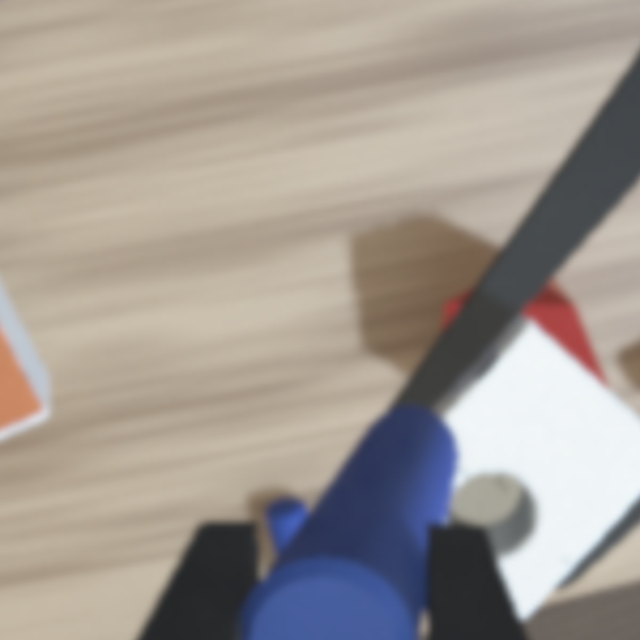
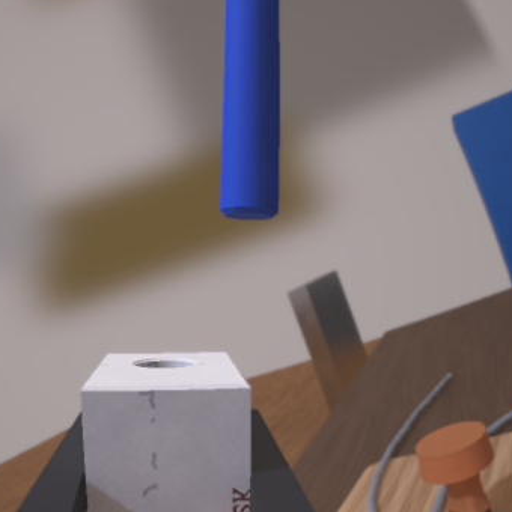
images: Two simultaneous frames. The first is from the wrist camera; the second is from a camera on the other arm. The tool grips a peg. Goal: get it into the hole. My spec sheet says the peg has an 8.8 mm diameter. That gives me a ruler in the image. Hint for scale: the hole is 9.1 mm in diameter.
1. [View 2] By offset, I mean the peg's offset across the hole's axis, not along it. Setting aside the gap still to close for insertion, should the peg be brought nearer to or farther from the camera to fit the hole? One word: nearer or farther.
farther
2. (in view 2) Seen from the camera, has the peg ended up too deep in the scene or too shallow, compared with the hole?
Too shallow
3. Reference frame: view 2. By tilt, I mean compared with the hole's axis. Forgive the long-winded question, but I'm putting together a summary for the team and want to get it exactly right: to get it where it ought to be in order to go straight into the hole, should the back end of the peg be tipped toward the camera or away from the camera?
Toward
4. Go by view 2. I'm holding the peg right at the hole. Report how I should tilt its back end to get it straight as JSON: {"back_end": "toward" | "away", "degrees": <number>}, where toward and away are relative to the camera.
{"back_end": "toward", "degrees": 3}
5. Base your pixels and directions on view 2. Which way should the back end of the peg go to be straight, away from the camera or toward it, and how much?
Toward the camera, 3 degrees.
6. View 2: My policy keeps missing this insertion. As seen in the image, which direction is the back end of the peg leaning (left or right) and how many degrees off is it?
Right, 3 degrees
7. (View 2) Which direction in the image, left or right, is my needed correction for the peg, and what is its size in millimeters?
Left, 13.0 mm
